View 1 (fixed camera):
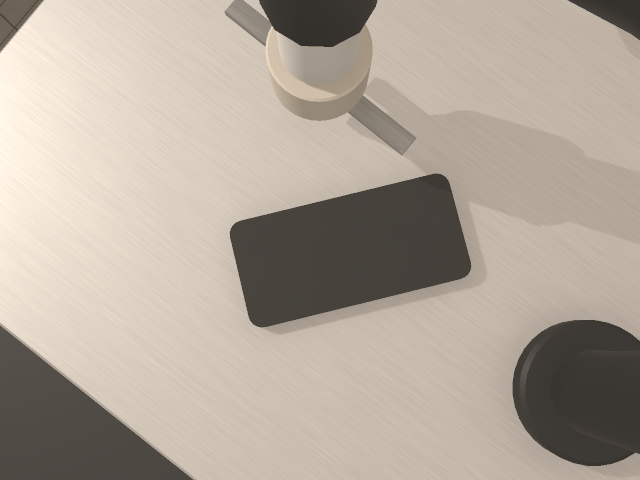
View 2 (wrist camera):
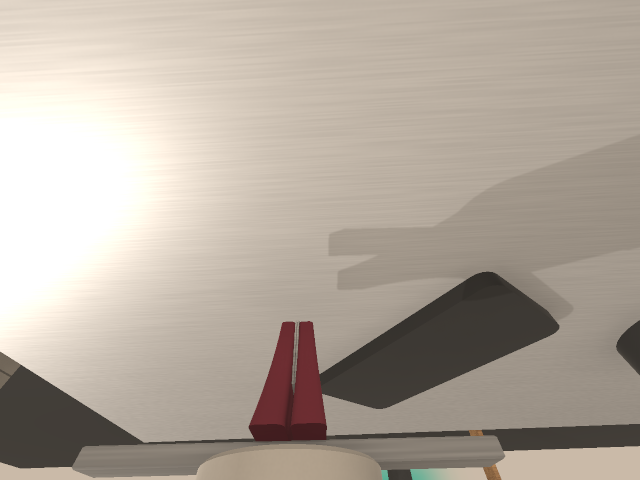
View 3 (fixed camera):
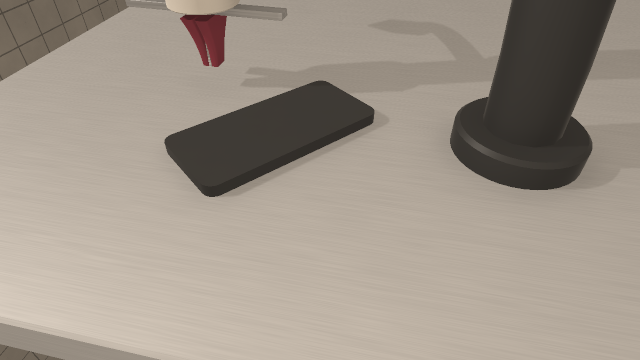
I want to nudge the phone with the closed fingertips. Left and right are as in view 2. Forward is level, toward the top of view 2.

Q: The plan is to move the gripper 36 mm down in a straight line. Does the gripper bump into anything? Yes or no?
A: Yes
